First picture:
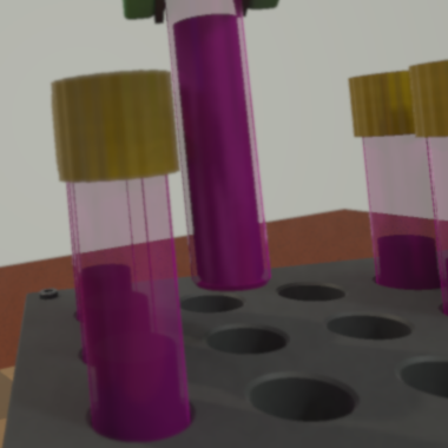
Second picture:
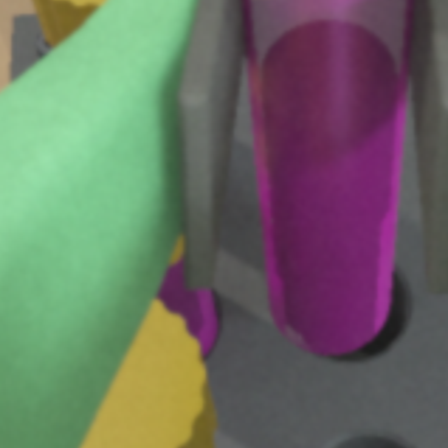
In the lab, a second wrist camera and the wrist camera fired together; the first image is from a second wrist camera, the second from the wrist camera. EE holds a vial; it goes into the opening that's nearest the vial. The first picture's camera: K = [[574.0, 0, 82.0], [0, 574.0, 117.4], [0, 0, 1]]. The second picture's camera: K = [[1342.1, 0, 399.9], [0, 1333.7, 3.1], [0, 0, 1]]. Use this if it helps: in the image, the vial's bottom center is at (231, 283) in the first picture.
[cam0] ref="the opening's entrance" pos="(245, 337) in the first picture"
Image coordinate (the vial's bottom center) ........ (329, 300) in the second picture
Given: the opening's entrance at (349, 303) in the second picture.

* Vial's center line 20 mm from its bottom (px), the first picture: (218, 161)
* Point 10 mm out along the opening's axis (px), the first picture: (239, 278)
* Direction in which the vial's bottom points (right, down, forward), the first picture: [0.08, 0.99, -0.08]
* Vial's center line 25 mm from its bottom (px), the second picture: (329, 187)
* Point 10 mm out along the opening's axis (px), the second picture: (350, 269)
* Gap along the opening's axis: 10 mm
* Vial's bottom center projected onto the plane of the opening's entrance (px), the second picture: (329, 334)
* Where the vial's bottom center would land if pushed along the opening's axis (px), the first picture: (237, 346)
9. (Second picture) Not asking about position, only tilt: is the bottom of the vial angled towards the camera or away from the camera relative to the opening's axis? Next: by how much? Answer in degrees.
3° towards
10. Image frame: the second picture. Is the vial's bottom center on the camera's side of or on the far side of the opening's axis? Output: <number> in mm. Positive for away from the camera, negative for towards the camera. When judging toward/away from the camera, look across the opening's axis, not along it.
-4
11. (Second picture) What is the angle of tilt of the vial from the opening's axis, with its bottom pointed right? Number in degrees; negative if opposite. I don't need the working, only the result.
0
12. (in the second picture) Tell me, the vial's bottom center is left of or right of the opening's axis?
Left
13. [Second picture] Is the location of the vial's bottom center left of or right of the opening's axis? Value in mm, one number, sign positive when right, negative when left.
-2
